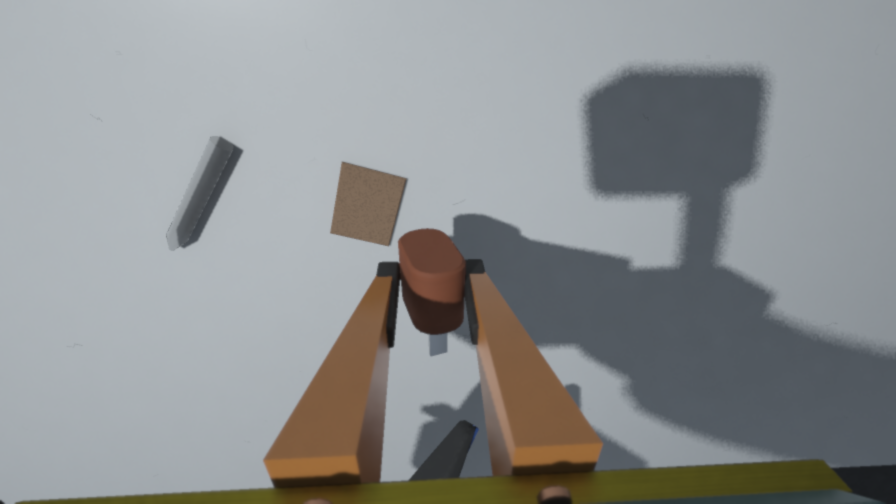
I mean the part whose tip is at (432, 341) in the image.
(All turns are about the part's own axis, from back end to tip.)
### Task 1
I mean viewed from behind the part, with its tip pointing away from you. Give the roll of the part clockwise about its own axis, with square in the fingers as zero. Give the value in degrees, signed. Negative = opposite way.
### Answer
-16
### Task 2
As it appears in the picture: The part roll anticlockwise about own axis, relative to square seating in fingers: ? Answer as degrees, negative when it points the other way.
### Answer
+16
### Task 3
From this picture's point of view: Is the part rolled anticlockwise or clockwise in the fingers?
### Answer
anticlockwise
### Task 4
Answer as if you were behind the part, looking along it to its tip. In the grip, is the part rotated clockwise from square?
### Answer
no
